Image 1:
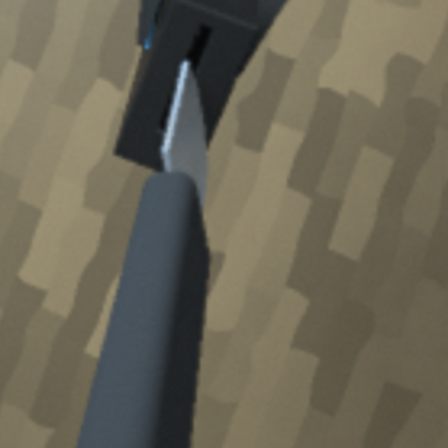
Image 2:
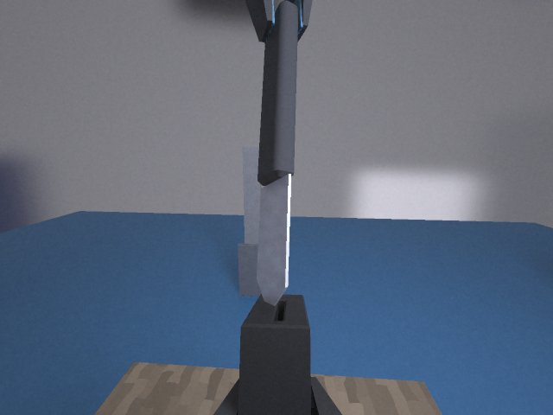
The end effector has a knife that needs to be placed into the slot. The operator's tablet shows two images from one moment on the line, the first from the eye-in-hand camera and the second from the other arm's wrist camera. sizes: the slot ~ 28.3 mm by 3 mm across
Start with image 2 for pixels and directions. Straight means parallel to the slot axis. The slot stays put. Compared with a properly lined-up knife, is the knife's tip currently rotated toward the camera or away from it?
The tip is rotated 1.6° toward the camera.

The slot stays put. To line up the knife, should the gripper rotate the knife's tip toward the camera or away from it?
Rotate the tip 1.6° away from the camera.

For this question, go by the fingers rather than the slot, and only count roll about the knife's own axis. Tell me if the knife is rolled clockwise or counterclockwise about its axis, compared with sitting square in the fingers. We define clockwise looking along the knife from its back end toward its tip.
counterclockwise

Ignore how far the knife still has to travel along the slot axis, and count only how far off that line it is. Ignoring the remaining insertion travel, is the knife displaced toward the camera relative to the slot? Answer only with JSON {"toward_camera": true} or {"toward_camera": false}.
{"toward_camera": false}

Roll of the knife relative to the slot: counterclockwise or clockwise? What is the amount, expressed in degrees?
30.7° counterclockwise

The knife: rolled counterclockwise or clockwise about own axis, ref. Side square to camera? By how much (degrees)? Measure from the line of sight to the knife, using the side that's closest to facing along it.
25.9° counterclockwise

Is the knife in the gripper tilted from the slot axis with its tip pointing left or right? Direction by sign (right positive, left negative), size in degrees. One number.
-1.7
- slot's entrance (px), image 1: [185, 81]
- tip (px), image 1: [198, 101]
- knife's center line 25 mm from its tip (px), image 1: [189, 152]
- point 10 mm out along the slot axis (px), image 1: [183, 98]
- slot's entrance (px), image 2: [280, 308]
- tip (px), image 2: [269, 303]
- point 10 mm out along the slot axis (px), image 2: [280, 280]
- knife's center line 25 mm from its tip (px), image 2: [272, 238]
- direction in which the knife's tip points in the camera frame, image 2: [-0.04, 0.98, -0.18]
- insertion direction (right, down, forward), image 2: [-0.01, 0.99, -0.15]
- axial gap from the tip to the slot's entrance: 1 mm
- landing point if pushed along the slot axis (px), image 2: [269, 305]
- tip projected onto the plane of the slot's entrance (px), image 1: [198, 99]

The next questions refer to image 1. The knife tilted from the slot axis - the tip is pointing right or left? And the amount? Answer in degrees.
1.9° right

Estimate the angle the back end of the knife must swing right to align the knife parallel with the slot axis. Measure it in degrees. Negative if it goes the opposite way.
1.9
